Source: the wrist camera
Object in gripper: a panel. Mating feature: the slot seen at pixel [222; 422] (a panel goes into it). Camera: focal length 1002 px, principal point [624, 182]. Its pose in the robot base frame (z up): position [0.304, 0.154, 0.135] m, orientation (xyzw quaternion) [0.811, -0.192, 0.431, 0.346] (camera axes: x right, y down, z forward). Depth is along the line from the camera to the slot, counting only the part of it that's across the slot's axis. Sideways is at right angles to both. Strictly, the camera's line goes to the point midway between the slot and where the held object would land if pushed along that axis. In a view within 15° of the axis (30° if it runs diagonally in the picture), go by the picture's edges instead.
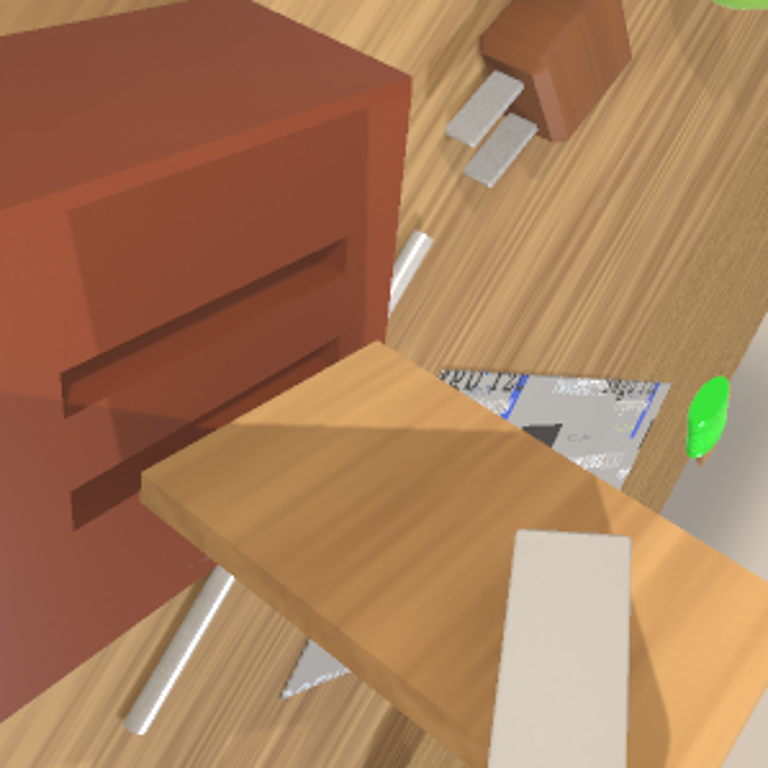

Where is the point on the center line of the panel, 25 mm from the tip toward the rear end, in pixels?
[434, 525]
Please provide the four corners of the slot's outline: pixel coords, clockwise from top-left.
[70, 491], [340, 335], [337, 369], [73, 531]
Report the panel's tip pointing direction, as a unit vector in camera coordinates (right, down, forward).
[-0.83, -0.39, 0.39]
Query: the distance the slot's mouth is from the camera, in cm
12.4 cm
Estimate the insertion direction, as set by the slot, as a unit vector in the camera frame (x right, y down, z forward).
[-0.83, -0.39, 0.39]
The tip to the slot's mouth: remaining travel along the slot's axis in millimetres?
1.9 mm
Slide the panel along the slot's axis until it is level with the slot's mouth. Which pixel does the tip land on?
[259, 403]
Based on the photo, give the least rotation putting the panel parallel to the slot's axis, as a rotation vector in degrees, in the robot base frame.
[0, 0, 0]
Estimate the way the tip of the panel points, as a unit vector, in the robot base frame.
[0.00, 0.00, -1.00]
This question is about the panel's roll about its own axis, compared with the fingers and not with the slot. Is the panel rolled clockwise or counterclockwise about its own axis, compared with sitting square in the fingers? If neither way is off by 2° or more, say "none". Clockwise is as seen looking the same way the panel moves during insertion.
Clockwise
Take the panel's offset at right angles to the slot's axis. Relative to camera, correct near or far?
Near
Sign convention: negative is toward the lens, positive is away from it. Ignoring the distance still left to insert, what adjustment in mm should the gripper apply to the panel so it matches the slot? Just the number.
-3.4
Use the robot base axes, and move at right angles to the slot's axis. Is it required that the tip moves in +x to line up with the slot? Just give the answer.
No
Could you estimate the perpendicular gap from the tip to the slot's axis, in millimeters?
5.2
